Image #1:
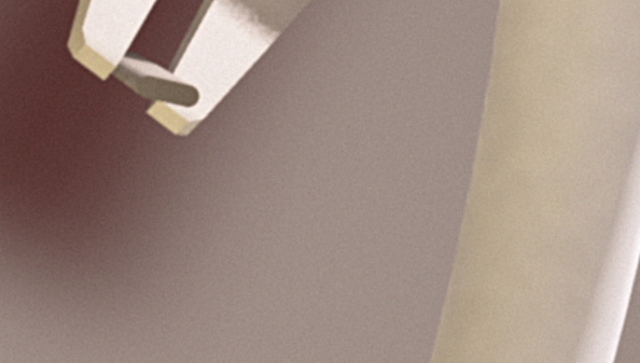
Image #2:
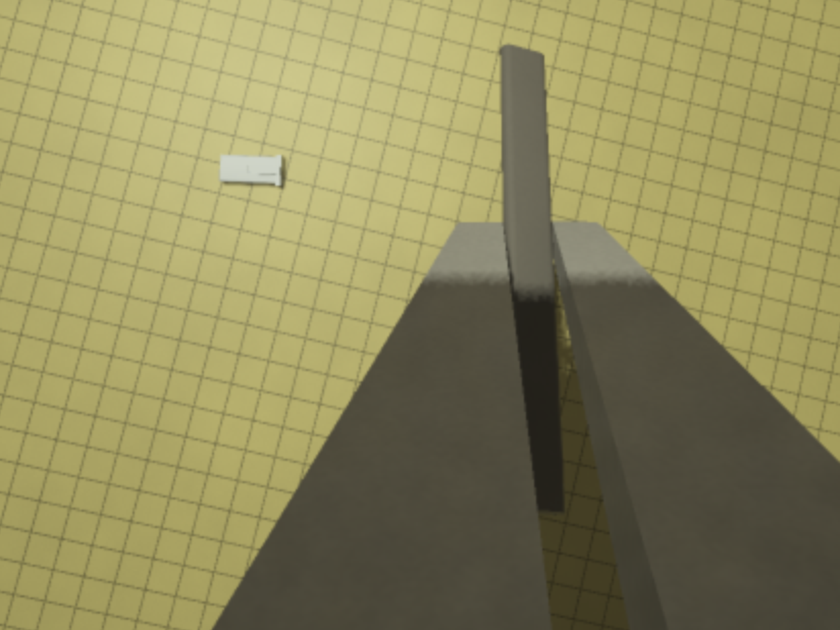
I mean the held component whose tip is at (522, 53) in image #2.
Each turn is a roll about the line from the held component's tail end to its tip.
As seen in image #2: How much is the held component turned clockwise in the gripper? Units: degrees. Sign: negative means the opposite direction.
+23.7
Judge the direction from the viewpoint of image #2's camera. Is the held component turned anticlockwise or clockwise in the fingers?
clockwise
